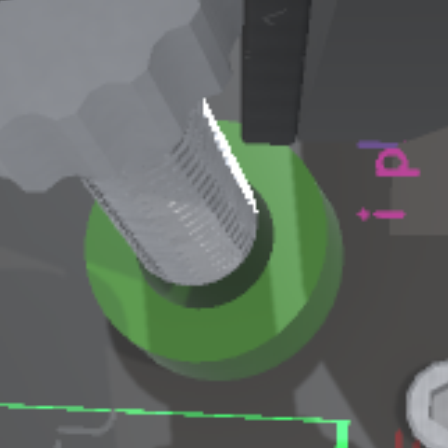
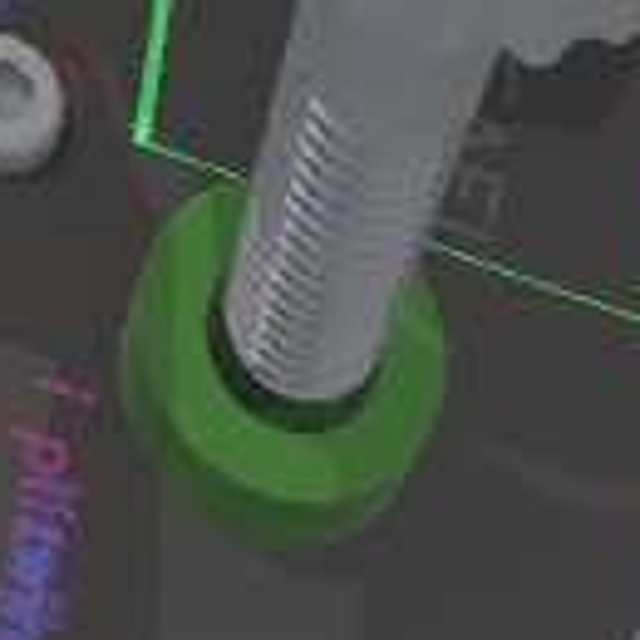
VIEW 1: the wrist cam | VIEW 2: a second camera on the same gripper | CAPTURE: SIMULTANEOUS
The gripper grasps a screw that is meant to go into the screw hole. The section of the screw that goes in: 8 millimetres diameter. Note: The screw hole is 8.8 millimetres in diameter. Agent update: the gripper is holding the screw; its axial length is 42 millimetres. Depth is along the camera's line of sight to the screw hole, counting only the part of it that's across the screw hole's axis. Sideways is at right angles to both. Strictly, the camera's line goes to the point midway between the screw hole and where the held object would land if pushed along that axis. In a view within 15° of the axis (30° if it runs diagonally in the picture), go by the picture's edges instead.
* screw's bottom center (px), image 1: [195, 225]
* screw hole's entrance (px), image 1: [203, 238]
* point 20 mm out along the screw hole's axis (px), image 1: [108, 131]
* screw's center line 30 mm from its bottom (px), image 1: [74, 29]
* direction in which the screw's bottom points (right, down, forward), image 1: [0.26, 0.39, 0.88]
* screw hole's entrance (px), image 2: [294, 340]
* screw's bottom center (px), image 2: [304, 321]
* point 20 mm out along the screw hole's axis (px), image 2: [410, 75]
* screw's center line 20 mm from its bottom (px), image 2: [391, 47]
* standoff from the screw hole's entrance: 2 mm
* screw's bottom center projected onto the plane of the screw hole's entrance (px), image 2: [293, 344]
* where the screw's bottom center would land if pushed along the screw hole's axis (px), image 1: [203, 235]
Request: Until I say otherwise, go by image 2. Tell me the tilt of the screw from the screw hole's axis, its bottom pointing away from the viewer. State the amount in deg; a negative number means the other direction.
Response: 2
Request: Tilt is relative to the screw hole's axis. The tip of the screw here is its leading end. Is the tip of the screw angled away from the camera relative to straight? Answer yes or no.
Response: yes
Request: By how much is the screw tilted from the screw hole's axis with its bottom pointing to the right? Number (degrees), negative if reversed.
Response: 3
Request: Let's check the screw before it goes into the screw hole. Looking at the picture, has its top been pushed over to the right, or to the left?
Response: Left
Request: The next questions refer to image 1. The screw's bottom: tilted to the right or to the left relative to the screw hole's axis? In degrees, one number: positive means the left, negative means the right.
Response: 4
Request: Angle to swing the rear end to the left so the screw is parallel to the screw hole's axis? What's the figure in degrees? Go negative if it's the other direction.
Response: 4
